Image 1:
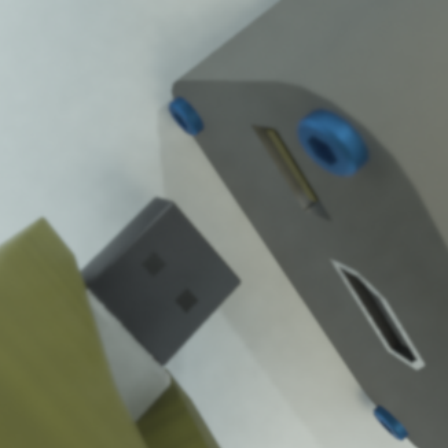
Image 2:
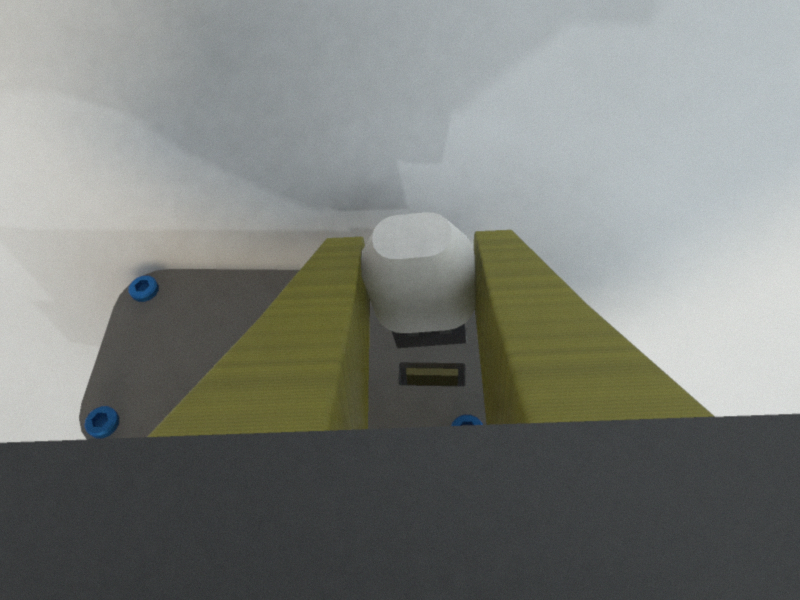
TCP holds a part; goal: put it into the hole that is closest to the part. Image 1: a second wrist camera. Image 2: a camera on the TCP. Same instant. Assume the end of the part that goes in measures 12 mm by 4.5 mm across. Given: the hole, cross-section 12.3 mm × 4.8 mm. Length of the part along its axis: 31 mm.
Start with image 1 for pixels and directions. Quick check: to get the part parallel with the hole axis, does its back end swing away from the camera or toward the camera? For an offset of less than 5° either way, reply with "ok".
ok
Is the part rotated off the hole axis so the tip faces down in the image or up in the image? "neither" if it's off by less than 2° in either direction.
up
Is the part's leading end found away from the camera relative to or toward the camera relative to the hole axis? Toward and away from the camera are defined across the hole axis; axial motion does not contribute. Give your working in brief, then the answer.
Image 1: tip at [199, 237], hole at [291, 172]
Image 2: tip at [431, 334], hole at [432, 374]
Let g be the gap along the axis, d the offset away from image 1's camera, and s the offset downward in image 1
s ≈ -0.8 mm
In image 1 it looks 11.4 mm out along the axis: 0.94 g + 0.35 d = 11.4
In image 2 it looks 6.7 mm out along the axis: 0.45 g + 0.79 d - 0.41 s = 6.7
Solving: g = 11.6 mm, d = 1.5 mm
So: away
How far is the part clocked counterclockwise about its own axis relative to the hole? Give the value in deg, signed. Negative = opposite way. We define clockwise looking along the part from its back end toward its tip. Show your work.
Across its tip, its midline runs from [164, 197] to [232, 276]
Matched to the hole, that would run from [165, 197] to [230, 275]
So it's rolled about 4° counterclockwise
So: +4
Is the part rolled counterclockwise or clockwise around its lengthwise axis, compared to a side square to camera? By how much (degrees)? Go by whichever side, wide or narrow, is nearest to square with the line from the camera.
clockwise, 27°
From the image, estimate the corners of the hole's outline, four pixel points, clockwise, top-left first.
[250, 124], [276, 128], [333, 222], [304, 210]
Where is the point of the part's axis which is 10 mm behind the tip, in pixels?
[132, 306]
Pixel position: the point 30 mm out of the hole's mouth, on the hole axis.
[63, 359]
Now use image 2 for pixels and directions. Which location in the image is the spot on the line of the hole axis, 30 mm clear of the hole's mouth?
[430, 281]
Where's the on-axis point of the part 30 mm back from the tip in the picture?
[412, 240]
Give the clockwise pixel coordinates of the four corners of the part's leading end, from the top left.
[396, 325], [465, 319], [467, 343], [396, 349]
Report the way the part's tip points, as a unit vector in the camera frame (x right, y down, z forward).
[0.12, 0.45, 0.88]
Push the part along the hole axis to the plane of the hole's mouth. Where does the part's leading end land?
[432, 365]
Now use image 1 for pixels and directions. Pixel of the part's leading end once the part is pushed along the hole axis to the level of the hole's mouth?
[281, 170]
